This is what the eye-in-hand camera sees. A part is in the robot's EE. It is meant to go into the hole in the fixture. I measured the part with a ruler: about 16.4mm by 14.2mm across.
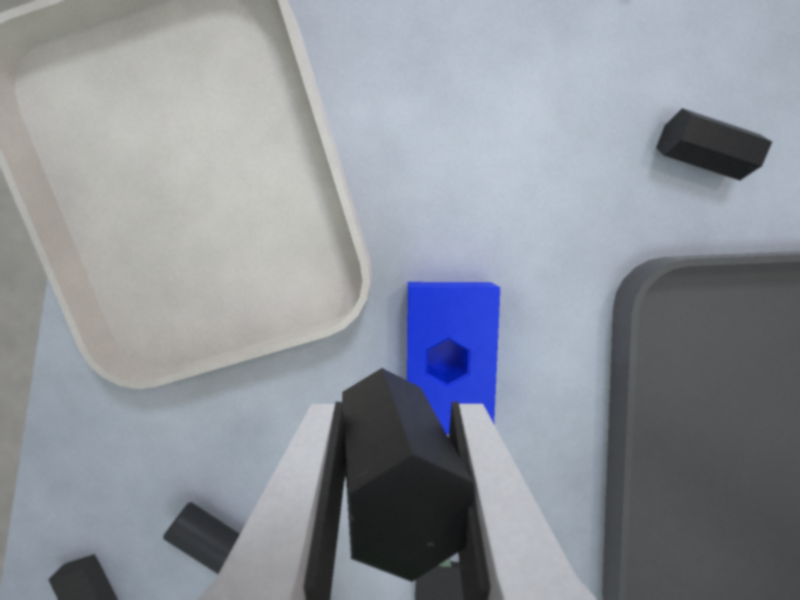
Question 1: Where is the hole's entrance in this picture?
(447, 362)
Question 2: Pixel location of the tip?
(382, 410)
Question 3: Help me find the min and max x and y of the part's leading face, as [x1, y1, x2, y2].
[342, 370, 420, 450]
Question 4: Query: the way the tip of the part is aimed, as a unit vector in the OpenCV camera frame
[-0.15, -0.17, 0.97]
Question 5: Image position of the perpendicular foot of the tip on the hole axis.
(494, 483)
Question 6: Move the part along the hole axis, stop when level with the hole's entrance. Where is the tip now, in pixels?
(389, 323)
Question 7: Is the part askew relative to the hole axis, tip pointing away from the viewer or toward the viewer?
toward
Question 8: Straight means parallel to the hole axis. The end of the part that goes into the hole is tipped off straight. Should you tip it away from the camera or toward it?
away
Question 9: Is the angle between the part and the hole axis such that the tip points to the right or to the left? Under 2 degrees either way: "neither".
left
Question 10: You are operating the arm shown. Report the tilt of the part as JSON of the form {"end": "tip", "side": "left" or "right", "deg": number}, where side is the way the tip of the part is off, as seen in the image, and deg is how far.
{"end": "tip", "side": "left", "deg": 8}
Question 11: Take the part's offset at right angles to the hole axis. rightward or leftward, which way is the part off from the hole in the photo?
leftward
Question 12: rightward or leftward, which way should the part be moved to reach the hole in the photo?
rightward
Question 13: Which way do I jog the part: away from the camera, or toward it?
away
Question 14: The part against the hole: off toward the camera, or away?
toward the camera
